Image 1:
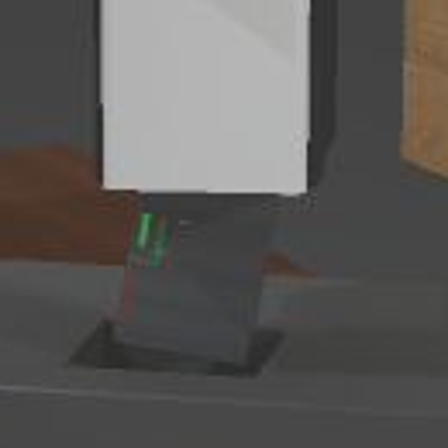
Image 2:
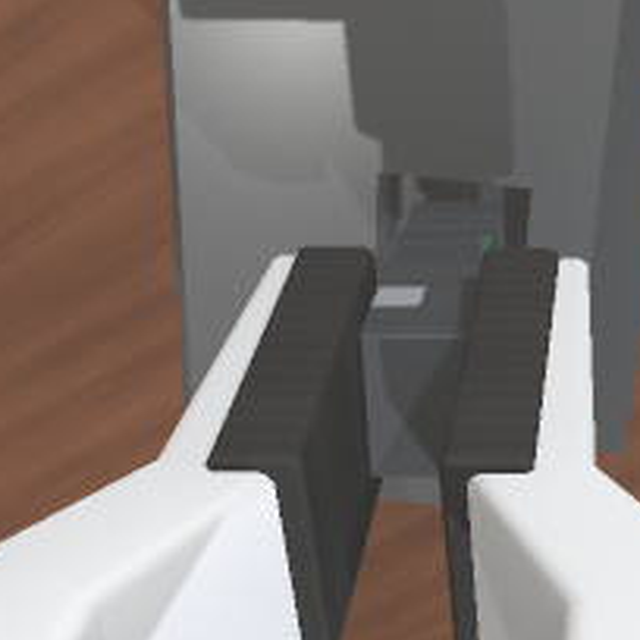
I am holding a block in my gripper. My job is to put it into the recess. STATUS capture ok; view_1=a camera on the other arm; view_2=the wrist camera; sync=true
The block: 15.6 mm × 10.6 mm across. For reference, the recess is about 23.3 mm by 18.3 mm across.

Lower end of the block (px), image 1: (184, 340)
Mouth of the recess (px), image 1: (177, 347)
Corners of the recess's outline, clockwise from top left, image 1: (104, 319), (287, 330), (255, 377), (60, 366)
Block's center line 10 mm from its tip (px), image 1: (198, 262)
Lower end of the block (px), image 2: (461, 261)
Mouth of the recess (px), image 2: (450, 261)
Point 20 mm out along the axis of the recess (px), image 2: (425, 361)
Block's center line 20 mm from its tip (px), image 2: (440, 335)
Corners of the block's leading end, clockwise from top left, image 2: (414, 201), (503, 202), (507, 319), (420, 319)
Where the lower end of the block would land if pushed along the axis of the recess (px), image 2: (463, 255)
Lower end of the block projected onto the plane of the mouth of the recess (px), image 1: (183, 352)
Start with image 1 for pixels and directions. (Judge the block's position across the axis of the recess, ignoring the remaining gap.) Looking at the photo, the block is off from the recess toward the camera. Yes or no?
Yes
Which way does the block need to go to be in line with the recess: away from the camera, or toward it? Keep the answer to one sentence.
It needs to go away from the camera.
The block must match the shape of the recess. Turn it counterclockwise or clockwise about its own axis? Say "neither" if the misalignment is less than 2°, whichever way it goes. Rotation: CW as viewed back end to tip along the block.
Clockwise
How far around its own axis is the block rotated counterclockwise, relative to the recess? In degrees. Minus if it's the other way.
6
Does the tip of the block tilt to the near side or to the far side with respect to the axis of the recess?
Far side
